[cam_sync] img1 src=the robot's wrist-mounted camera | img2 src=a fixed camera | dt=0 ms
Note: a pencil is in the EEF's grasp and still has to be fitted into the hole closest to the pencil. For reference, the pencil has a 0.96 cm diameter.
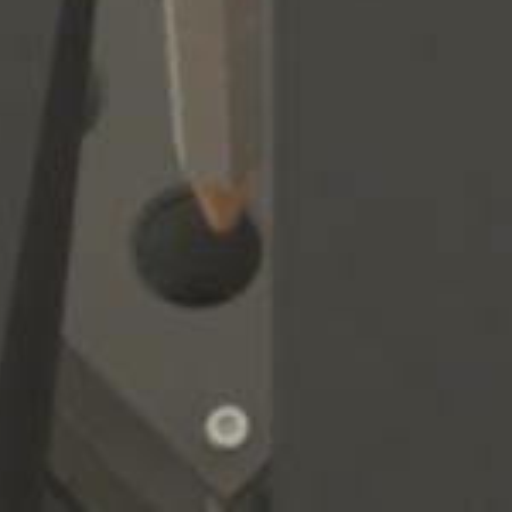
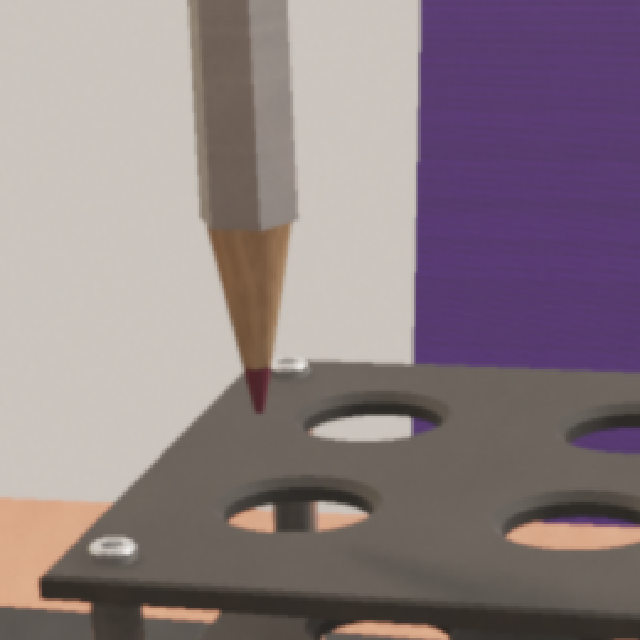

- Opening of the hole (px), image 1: (199, 245)
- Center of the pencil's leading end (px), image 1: (224, 240)
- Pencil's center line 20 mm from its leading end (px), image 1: (219, 144)
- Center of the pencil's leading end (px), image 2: (259, 412)
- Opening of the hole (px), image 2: (297, 503)
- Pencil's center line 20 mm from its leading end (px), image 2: (248, 207)
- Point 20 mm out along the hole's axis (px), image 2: (287, 305)
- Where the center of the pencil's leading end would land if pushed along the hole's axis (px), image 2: (265, 522)
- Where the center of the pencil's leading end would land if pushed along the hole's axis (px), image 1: (225, 287)

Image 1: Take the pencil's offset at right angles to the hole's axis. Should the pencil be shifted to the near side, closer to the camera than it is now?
No

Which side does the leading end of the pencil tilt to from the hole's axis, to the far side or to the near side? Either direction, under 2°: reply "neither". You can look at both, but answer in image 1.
neither

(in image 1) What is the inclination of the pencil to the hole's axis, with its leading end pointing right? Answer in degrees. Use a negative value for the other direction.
0

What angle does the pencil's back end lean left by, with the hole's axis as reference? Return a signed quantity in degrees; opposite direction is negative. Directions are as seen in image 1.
0

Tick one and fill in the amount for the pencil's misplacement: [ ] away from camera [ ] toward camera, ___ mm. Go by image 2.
Toward camera, 5 mm

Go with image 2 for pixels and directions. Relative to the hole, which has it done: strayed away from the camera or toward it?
toward
